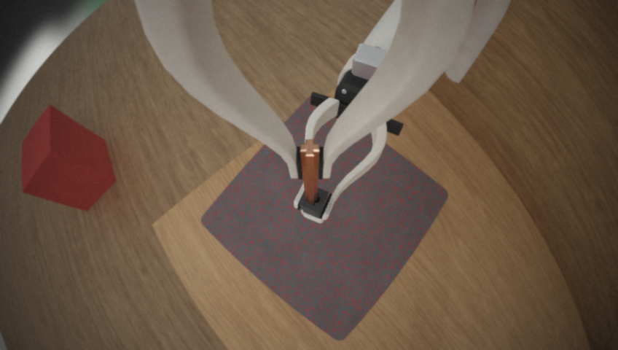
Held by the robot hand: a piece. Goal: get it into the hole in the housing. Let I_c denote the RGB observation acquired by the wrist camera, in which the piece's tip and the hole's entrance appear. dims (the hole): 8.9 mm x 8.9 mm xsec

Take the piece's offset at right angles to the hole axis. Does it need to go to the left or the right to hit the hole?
right
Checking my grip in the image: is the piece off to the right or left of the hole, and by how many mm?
Left, 1.5 mm
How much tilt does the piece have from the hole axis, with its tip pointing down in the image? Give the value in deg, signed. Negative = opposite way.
5
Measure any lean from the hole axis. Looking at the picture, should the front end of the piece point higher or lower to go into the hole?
higher
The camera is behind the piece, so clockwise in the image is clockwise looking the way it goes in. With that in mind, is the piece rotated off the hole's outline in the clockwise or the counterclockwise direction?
It's rotated off in the counterclockwise direction.
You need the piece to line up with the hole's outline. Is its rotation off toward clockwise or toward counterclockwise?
It's off toward counterclockwise.
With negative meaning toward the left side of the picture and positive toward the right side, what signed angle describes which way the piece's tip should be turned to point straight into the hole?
+3°
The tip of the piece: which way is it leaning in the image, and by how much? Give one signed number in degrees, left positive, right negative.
3°
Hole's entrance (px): (313, 197)
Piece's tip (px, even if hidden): (311, 198)
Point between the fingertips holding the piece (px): (310, 172)
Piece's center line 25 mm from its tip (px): (311, 187)
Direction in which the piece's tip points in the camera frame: [0.02, 0.37, 0.93]
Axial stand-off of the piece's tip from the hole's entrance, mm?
Hard to tell from nearly end-on: probably 0 to 13 mm. A side view would help.
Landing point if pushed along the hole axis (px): (311, 198)
